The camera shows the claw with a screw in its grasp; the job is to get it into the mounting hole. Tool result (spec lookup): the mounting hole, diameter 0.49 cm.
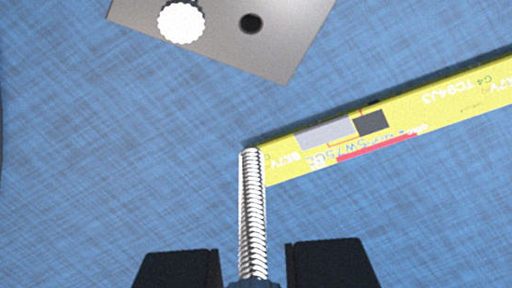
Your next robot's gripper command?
It's lined up and straight, so slide it straight in.

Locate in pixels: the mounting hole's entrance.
[250, 23]

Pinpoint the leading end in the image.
[251, 154]

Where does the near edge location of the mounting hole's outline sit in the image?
[250, 14]

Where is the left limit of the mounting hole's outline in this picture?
[239, 24]

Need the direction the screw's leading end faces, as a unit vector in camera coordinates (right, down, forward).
[0.00, -0.54, 0.84]

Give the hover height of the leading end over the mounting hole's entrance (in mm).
43.8

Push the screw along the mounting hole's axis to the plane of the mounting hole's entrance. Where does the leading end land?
[249, 24]
